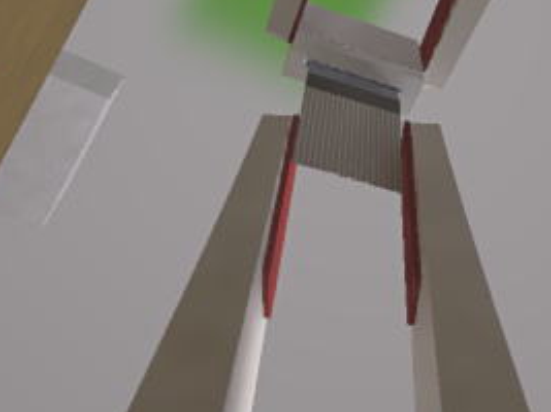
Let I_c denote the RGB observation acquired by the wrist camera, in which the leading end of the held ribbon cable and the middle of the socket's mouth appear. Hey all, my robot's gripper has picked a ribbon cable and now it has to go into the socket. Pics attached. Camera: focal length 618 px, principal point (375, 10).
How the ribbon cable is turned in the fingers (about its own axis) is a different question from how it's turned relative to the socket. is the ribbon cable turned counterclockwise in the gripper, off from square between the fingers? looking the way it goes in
no

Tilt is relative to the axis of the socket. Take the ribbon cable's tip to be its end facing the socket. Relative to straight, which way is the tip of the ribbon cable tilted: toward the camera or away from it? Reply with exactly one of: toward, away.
toward

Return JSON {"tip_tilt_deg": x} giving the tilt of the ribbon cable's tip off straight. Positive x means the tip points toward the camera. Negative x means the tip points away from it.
{"tip_tilt_deg": 7}
